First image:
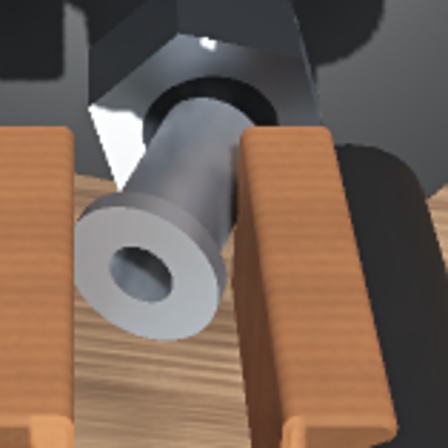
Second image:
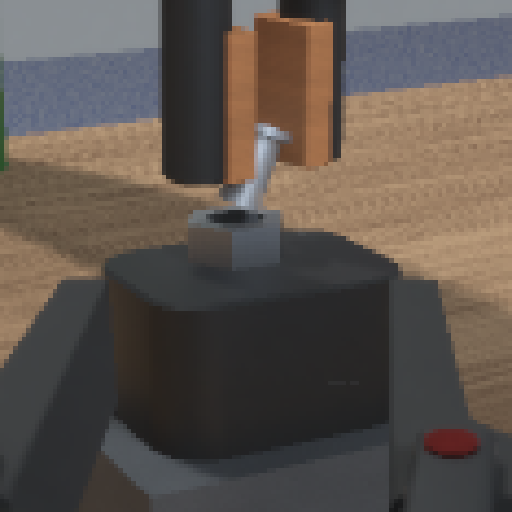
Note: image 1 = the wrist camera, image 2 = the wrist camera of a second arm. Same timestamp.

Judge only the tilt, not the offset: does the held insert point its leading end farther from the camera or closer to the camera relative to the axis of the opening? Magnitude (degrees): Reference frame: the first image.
5 degrees farther
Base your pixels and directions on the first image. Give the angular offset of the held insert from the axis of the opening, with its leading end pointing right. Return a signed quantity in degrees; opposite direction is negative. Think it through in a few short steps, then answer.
Leading end at [213, 144]
10 mm back along its center line: [175, 213]
If it were straight, that would be at [222, 223]
The difference has a component of 46.0 px left
At about 11.9 px/mm, that's 46.0 / 11.9 = 3.9 mm
Its tail end leans asin(3.9 / 10) = 23° that way, so its leading end points right
Final answer: 23
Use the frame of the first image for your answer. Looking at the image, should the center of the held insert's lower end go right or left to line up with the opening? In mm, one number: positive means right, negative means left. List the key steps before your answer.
Leading end at [213, 144], opening at [210, 131]
Gap along the axis ≈ 3.0 mm
Pushed straight in, it lands at [211, 122]
Its miss has a component of 1.8 px right
Scale that way ≈ 10.98 px/mm
Offset = 1.8 / 10.98 = 0.2 mm
Final answer: -0.2
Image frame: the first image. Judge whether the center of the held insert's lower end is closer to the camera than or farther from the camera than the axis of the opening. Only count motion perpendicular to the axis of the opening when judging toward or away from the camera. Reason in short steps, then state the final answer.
The first image: leading end at [213, 144], opening at [210, 131]
The second image: leading end at [238, 205], opening at [235, 217]
Let g be the gap along the axis, d the offset away from the first image's camera, and s the offset to the right in the first image
s ≈ 0.2 mm
In the first image it looks 1.1 mm out along the axis: 0.64 g + 0.76 d = 1.1
In the second image it looks 2.7 mm out along the axis: 0.97 g + 0.17 d - 0.18 s = 2.7
Solving: g = 3.0 mm, d = -1.1 mm
Final answer: closer
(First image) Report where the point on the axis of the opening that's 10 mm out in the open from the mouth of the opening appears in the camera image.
[218, 207]
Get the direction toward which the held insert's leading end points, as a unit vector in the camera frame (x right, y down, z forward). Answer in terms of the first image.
[0.40, -0.42, 0.81]
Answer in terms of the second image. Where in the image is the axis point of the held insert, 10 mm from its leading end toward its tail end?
[252, 161]
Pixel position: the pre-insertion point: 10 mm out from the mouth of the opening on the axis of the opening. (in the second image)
[234, 172]
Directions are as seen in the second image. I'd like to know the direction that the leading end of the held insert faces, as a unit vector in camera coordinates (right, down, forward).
[-0.31, 0.95, 0.06]
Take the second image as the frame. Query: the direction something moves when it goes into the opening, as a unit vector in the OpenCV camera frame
[0.00, 0.95, 0.32]
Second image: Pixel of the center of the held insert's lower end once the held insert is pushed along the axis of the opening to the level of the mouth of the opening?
[238, 218]
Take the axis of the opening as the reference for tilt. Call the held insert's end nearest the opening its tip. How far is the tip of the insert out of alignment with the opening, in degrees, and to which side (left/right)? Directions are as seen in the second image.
19 degrees, left
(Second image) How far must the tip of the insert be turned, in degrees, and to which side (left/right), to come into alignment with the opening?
19 degrees, right
